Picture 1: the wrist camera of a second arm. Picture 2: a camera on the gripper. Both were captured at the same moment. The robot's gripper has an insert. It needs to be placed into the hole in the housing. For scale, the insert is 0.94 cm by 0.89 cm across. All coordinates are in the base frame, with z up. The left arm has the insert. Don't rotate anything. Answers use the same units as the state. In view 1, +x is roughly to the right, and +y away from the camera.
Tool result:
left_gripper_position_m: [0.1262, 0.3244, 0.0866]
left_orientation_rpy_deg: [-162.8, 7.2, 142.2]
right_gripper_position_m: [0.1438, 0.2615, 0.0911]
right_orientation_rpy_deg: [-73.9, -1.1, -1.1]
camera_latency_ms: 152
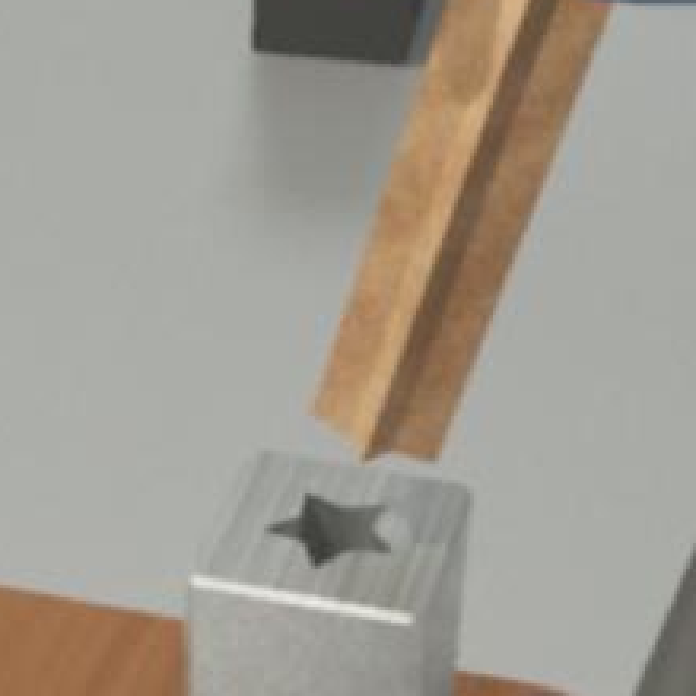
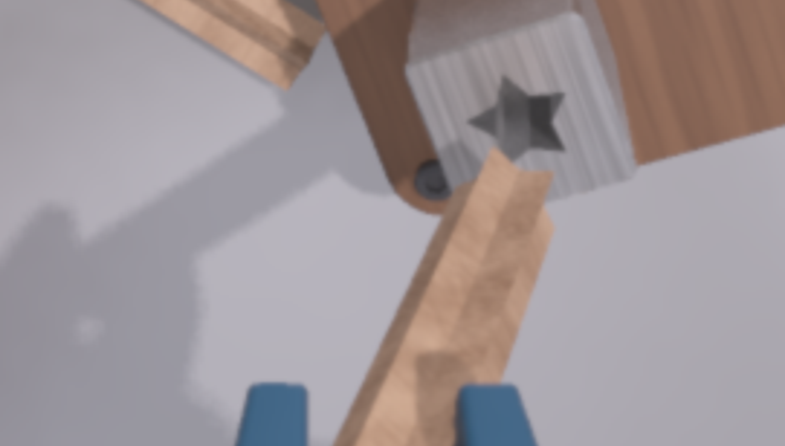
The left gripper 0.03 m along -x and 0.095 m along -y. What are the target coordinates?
[0.0962, 0.2294, 0.0866]
